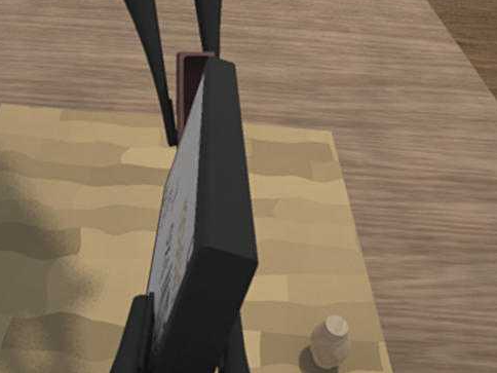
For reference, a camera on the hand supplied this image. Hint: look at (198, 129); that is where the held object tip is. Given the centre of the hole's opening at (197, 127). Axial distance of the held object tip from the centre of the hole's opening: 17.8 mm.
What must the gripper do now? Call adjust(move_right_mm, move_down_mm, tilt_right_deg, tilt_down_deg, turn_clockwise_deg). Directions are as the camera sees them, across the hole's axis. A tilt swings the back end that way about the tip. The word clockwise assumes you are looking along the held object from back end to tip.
adjust(0.9, 0.9, 6, -17, -17)

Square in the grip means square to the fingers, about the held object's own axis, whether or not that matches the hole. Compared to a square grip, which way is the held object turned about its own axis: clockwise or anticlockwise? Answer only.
clockwise

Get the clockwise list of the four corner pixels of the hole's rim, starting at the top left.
(183, 55), (211, 55), (211, 198), (183, 199)

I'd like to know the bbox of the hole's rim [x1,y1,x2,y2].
[183, 55, 211, 199]

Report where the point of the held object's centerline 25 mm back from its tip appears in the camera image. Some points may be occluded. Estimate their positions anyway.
(196, 158)

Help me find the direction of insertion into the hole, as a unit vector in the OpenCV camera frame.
[-0.09, 0.01, 1.00]

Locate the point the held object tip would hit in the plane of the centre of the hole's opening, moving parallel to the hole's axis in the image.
(195, 124)
